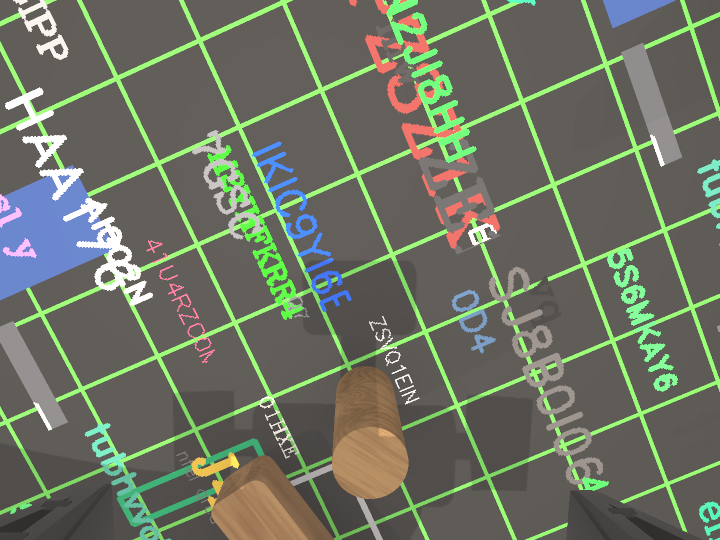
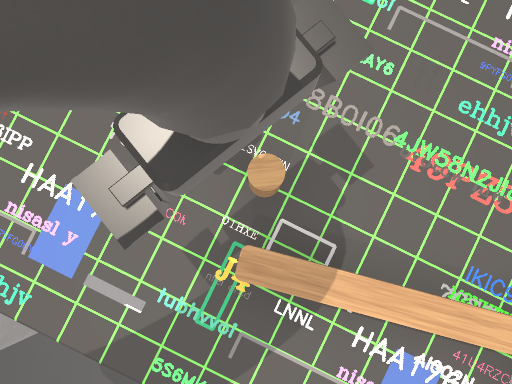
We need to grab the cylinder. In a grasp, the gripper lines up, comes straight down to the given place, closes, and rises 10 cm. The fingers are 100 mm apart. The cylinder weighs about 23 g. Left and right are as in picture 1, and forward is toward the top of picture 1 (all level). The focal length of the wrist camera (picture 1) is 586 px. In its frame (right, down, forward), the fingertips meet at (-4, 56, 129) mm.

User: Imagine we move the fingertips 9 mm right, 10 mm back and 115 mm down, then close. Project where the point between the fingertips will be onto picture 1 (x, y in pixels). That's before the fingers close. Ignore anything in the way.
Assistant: (368, 385)

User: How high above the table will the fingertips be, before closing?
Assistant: 26 mm

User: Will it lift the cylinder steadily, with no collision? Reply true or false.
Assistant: true

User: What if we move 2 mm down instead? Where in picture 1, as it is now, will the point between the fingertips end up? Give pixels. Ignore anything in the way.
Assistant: (342, 517)
